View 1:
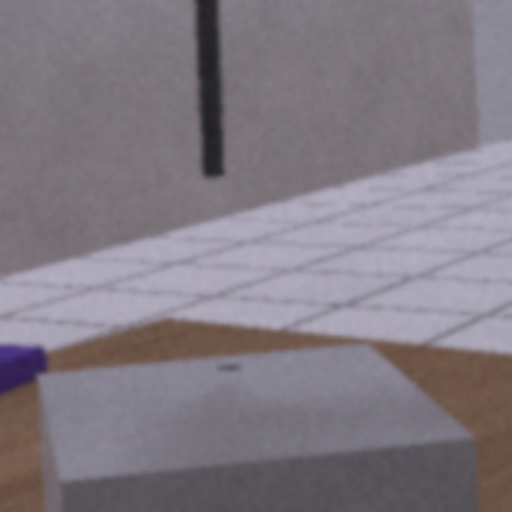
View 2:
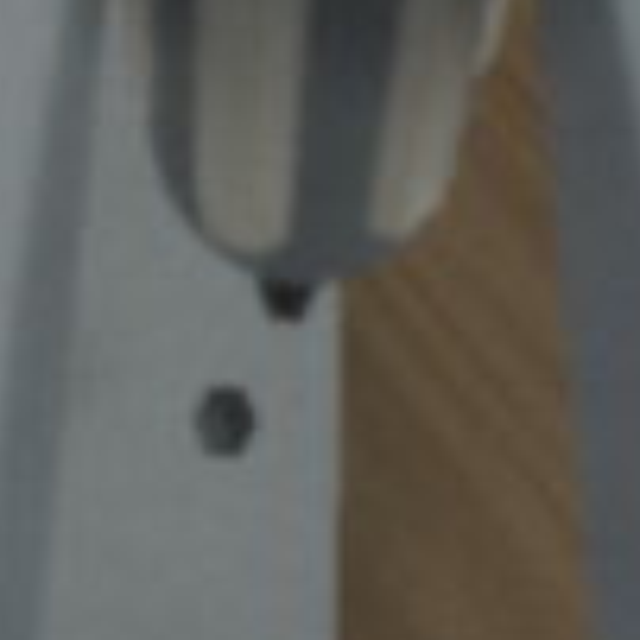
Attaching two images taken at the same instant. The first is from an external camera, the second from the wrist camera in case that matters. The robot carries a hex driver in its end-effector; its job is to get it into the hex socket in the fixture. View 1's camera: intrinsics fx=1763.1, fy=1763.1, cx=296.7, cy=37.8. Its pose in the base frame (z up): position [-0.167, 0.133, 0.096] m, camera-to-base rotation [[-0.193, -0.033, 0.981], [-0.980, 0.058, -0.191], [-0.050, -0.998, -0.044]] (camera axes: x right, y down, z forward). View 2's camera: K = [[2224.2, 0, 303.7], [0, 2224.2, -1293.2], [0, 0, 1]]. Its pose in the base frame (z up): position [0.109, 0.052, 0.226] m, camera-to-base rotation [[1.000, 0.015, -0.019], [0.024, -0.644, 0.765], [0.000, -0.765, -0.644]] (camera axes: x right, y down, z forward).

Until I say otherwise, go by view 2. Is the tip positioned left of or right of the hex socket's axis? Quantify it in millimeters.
5 mm right

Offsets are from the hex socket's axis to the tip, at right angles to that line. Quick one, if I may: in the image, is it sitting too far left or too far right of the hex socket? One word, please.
right

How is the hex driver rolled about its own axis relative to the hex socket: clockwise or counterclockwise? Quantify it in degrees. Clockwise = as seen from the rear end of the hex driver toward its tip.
Hard to tell from this view: probably between 11° clockwise and 17° counterclockwise. I'd look again from closer, or from another side.
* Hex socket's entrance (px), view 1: (229, 367)
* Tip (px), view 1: (213, 176)
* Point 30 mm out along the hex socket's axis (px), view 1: (219, 175)
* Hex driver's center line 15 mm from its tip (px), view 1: (209, 81)
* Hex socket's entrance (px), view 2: (224, 421)
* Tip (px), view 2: (287, 290)
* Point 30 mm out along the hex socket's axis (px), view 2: (213, 291)
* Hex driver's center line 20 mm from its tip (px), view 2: (296, 190)
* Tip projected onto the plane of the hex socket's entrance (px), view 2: (289, 418)
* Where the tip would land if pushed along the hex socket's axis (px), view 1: (223, 361)

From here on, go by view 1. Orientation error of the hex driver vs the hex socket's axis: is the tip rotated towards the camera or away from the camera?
Towards
